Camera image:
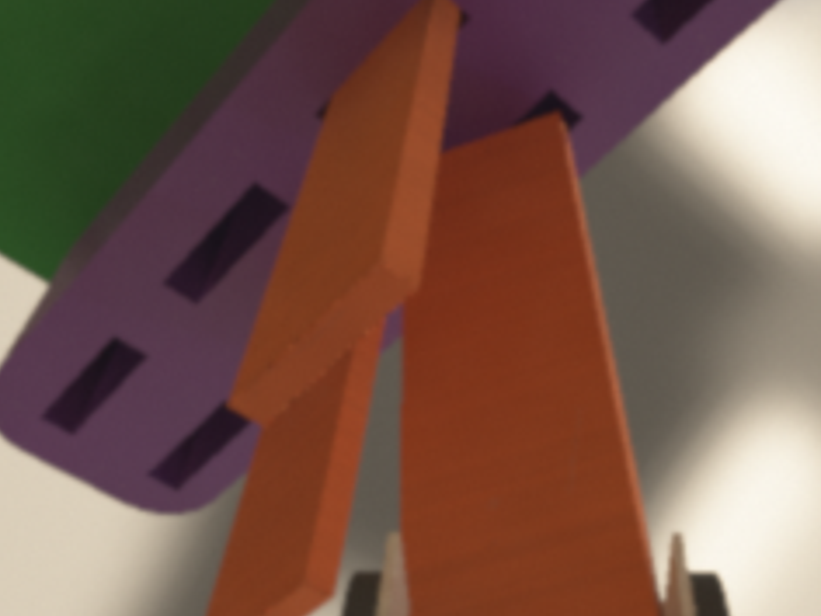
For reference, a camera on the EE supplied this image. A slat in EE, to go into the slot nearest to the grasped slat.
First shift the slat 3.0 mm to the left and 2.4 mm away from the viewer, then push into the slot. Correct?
No. That move goes the wrong way. Swing the slat's tail end 5° to the left and 4° toward the viewer, pivoting on its tip. Roll it 27° anticlockwise, as seen from its tail end. Move the slat 3.0 mm to the right and 2.4 mm away from the viewer. Then guide it straight in.

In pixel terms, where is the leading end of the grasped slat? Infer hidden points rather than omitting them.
(485, 150)

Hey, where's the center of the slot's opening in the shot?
(505, 162)

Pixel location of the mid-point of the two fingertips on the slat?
(535, 594)

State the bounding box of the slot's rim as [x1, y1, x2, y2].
[430, 88, 584, 229]

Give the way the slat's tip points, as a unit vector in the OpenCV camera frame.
[-0.09, -0.67, 0.73]

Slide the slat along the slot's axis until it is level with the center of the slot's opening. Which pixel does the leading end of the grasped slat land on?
(485, 146)

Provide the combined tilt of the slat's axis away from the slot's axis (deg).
7°
